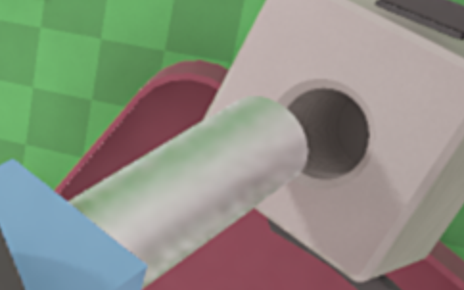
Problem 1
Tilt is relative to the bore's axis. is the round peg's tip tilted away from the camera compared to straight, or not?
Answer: no
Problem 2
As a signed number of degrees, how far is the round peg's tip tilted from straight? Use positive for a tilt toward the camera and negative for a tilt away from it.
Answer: +10°
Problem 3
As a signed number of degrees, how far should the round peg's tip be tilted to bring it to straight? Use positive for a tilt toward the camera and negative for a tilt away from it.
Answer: -10°
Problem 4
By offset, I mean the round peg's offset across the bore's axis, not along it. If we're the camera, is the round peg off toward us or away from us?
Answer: away from us
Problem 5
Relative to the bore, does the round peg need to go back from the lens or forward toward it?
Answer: Forward toward the lens, 5 mm.
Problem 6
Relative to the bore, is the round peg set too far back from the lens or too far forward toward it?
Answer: Too far back from the lens, 5 mm.
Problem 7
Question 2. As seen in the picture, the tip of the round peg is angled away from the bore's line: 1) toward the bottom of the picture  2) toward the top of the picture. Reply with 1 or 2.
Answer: 2
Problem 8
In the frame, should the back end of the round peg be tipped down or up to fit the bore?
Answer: up
